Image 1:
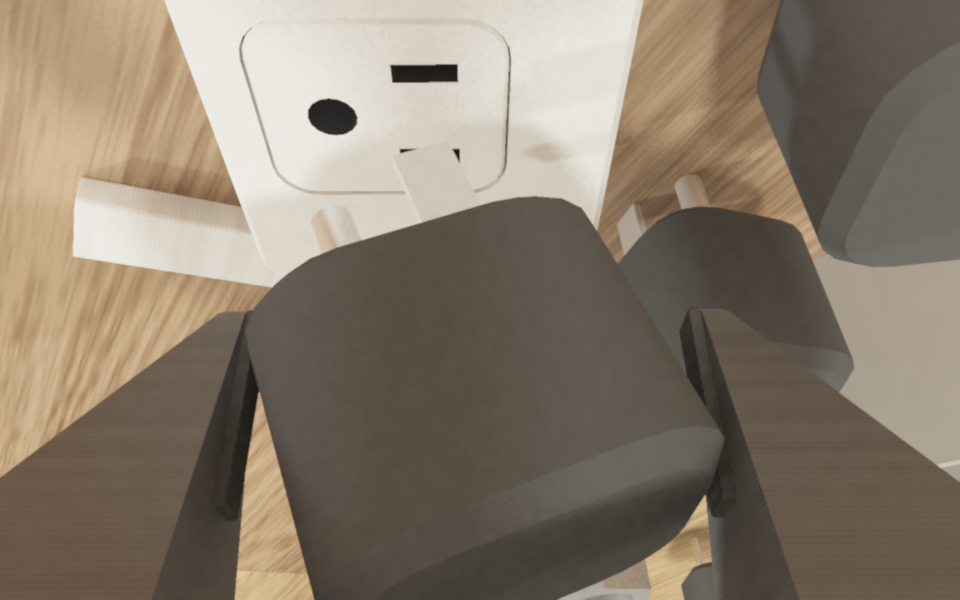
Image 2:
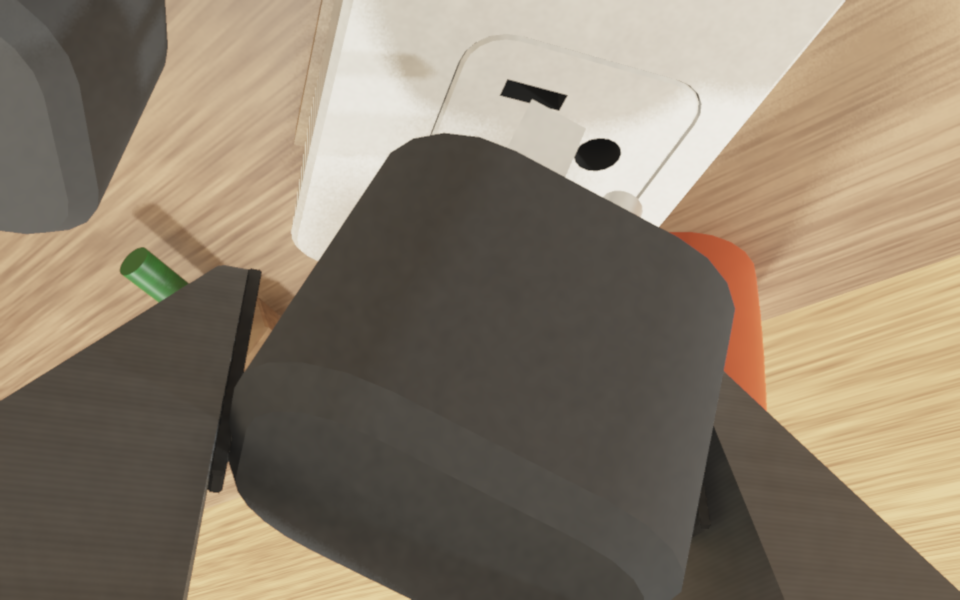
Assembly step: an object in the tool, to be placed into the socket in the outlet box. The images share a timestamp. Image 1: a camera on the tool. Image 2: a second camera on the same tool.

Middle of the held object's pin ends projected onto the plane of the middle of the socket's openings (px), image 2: (569, 119)
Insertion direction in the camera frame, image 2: [-0.01, -0.83, 0.56]
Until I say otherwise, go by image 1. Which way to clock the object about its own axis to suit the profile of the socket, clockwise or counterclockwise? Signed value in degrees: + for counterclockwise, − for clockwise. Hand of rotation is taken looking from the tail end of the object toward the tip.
0.0
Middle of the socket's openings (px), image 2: (553, 144)
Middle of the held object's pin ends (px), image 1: (380, 203)
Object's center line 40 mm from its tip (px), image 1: (517, 524)
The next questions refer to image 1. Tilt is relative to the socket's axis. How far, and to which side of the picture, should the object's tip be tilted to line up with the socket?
20.5° to the right
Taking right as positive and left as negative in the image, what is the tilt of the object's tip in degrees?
-20.5°
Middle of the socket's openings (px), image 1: (383, 117)
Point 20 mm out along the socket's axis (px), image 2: (564, 279)
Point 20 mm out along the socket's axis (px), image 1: (371, 254)
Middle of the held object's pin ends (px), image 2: (575, 179)
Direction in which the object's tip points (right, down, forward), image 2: [0.34, -0.72, 0.61]
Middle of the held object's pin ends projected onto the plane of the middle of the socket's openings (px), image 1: (385, 143)
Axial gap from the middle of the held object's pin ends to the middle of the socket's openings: 9 mm
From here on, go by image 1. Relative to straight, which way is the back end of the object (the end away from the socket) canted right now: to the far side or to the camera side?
Camera side
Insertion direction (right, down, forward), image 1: [-0.01, -0.83, 0.56]
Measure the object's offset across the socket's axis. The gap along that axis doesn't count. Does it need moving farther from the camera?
No.
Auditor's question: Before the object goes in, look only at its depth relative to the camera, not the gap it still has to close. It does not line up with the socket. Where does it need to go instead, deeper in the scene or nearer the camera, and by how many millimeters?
Nearer the camera, 4 mm
